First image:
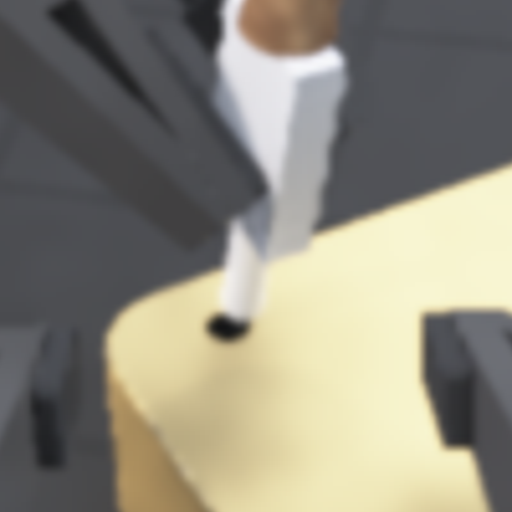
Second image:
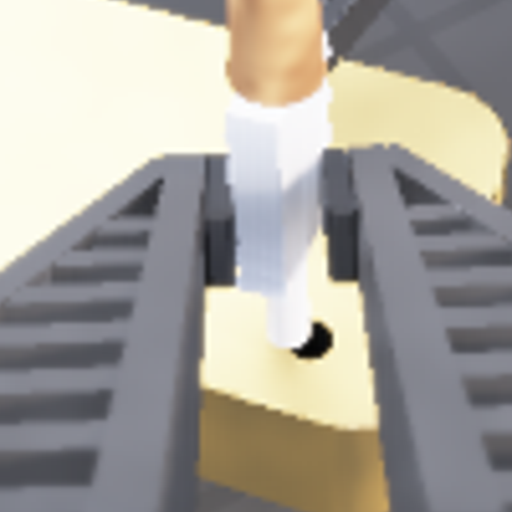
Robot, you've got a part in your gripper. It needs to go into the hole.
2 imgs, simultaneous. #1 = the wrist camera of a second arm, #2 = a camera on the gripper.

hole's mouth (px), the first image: (228, 326)
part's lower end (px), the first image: (242, 305)
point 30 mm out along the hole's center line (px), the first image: (218, 45)
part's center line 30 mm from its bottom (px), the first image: (283, 47)
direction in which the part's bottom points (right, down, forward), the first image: [-0.07, 0.63, 0.77]
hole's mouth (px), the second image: (310, 339)
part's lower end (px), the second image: (288, 333)
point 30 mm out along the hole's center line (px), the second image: (306, 147)
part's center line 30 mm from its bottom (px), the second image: (277, 91)
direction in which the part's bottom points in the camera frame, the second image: [0.07, 0.67, 0.74]
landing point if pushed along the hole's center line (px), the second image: (288, 339)
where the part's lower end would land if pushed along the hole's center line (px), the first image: (242, 315)

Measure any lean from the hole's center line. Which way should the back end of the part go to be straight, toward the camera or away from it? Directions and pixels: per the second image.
Toward the camera, by 9°.

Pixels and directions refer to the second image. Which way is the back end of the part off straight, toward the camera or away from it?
Away from the camera, by 9°.

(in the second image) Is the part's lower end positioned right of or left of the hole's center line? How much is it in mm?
left, 2.0 mm

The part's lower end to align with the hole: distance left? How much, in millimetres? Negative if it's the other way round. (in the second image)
-2.0
